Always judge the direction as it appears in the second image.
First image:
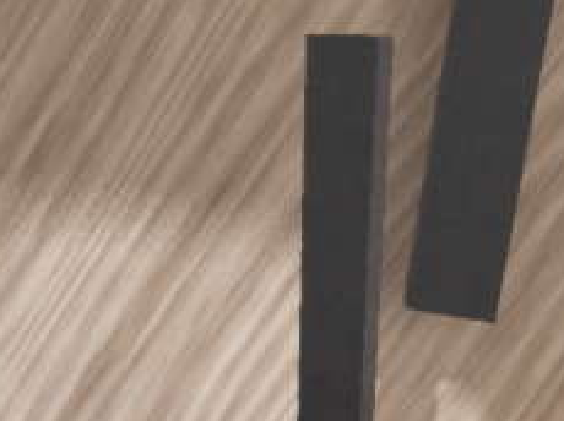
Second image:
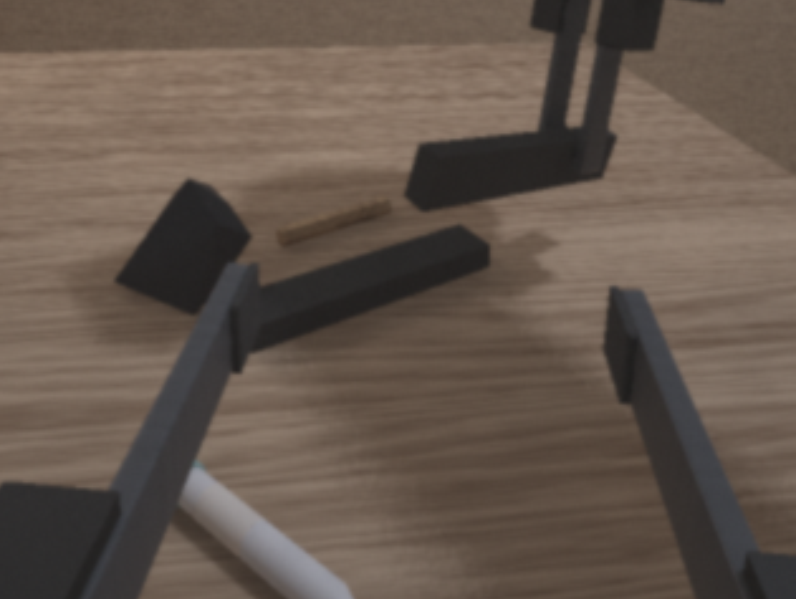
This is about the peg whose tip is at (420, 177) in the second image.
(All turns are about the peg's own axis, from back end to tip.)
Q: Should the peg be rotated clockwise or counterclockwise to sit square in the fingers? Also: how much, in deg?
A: 9° counterclockwise
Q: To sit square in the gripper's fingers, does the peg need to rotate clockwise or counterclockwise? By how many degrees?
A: 9° counterclockwise
